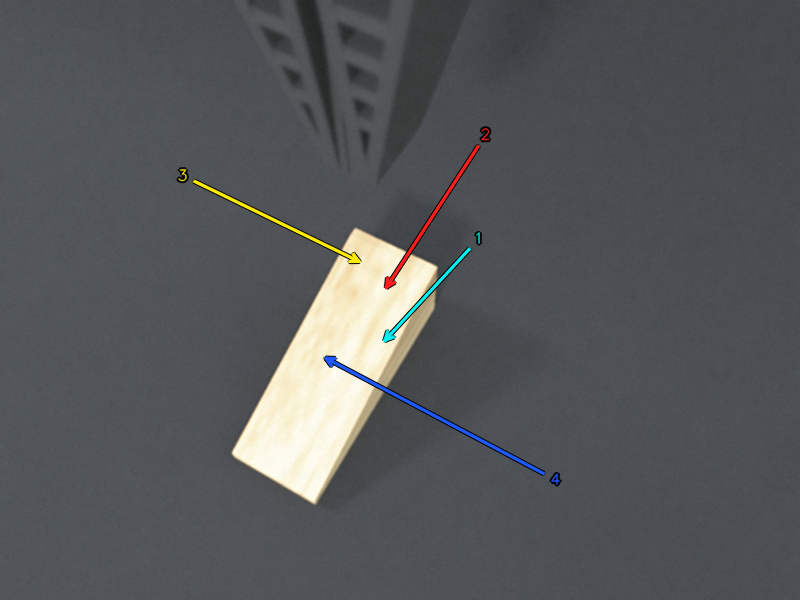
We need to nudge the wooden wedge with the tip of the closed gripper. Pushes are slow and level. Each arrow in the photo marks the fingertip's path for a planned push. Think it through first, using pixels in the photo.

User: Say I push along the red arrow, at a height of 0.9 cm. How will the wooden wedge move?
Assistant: Center of mass: [352, 343]
Path: [478, 146] to [386, 287]
The line of the push goes through the center of mass.
That leaves almost no lever to turn it.
Answer: It slides along with almost no turn.
